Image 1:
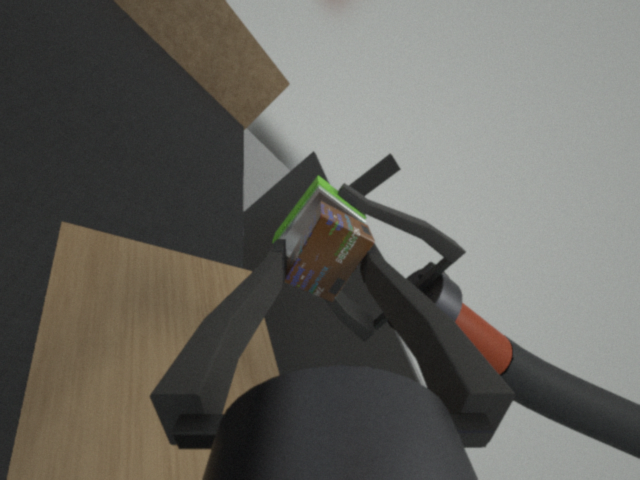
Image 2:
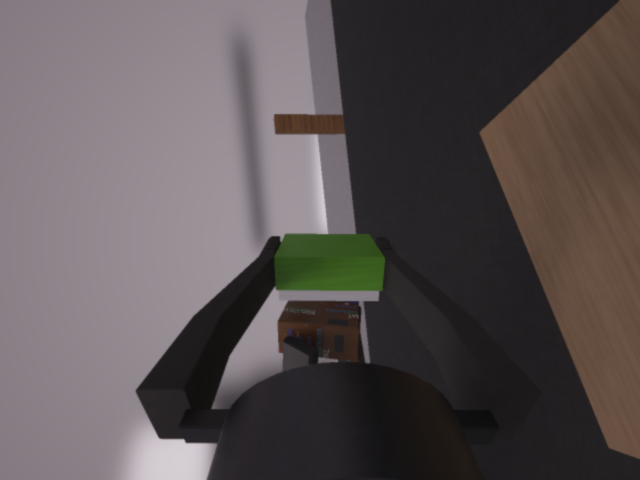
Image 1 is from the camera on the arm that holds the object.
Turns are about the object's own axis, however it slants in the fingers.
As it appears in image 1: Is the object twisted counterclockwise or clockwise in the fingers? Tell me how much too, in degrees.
Clockwise, 27°

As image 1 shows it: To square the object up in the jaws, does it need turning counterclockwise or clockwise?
Counterclockwise

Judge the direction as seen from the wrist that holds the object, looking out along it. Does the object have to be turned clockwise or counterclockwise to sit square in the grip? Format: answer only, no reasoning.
Counterclockwise

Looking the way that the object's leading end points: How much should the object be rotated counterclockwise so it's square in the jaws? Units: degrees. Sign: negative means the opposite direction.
27
